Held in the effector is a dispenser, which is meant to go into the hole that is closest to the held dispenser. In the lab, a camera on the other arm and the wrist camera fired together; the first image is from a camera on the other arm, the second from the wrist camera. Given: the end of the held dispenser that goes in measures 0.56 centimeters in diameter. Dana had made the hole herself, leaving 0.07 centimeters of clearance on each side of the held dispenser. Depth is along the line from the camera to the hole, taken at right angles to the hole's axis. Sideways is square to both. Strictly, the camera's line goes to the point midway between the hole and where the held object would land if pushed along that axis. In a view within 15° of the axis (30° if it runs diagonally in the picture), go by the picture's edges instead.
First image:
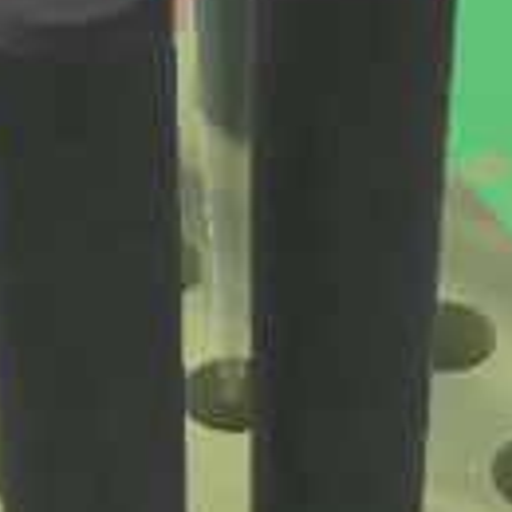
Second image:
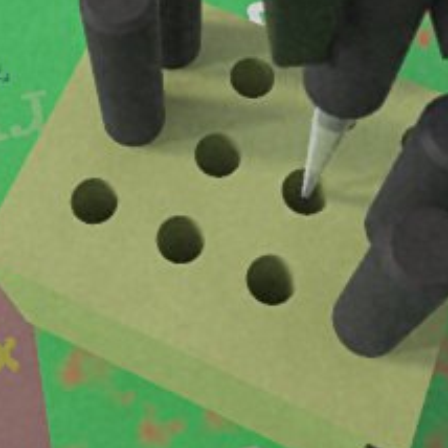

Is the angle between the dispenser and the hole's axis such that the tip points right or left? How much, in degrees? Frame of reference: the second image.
0°

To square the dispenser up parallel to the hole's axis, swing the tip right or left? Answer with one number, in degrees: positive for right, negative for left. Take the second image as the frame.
0
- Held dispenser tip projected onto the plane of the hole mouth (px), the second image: (305, 194)
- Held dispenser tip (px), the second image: (305, 193)

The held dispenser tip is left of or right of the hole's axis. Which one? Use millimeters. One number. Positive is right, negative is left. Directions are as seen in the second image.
0.2
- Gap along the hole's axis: 0.2 mm
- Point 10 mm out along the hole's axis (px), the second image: (313, 168)
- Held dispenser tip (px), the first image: (232, 395)
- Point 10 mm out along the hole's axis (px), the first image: (236, 260)
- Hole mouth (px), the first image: (236, 394)
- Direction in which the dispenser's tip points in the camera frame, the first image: [-0.01, 0.78, 0.63]
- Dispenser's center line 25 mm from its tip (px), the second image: (327, 131)
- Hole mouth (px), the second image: (305, 191)
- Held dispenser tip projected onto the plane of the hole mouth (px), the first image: (232, 397)
